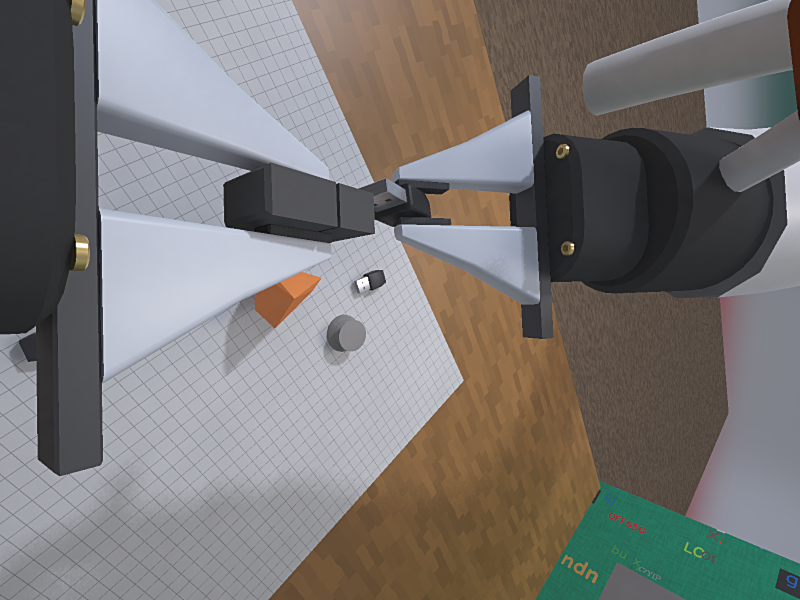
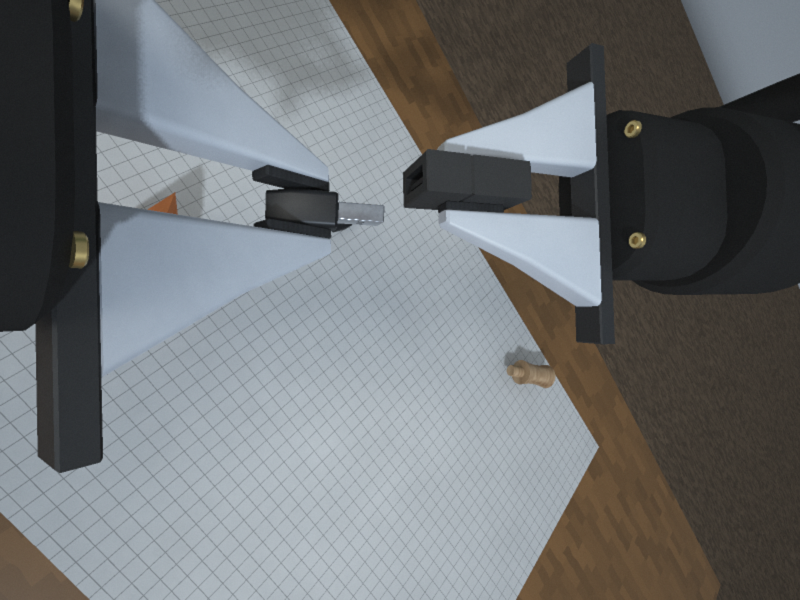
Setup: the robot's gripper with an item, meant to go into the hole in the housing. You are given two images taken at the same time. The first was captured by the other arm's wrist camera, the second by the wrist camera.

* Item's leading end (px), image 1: (370, 190)
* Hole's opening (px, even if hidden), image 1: (350, 219)
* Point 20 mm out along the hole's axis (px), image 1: (395, 228)
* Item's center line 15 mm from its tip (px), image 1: (395, 203)
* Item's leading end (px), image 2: (381, 216)
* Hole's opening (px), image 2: (413, 180)
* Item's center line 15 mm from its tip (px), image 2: (325, 212)
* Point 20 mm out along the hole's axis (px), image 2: (343, 174)
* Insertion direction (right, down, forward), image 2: [0.94, -0.01, 0.34]
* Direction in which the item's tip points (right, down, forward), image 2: [0.98, 0.04, 0.19]
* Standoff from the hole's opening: 9.6 mm
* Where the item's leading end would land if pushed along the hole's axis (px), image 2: (413, 218)
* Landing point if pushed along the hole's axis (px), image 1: (347, 183)
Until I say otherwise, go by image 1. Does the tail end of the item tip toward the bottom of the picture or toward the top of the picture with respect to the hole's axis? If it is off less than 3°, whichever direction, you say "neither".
Down
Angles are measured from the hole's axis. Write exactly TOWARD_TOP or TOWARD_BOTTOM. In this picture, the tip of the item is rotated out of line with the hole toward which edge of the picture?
TOWARD_TOP
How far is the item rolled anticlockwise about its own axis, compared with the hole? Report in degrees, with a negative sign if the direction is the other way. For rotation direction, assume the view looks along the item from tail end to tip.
-8
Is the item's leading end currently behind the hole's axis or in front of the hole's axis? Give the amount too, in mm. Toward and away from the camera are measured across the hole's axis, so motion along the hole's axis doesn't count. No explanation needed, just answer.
4.5 mm behind
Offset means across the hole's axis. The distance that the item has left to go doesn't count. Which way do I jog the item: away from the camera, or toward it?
toward
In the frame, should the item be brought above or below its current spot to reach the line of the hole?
Below
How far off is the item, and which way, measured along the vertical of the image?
9.5 mm toward the top
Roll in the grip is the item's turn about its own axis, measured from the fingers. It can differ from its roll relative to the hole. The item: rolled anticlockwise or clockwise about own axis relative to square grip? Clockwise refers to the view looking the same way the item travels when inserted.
Clockwise
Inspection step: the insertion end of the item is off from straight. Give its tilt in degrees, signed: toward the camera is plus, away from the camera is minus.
7°
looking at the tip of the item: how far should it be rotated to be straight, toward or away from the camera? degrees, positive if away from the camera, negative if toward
+7°
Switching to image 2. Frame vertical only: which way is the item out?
Toward the bottom
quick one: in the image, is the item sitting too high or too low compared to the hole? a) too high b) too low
b
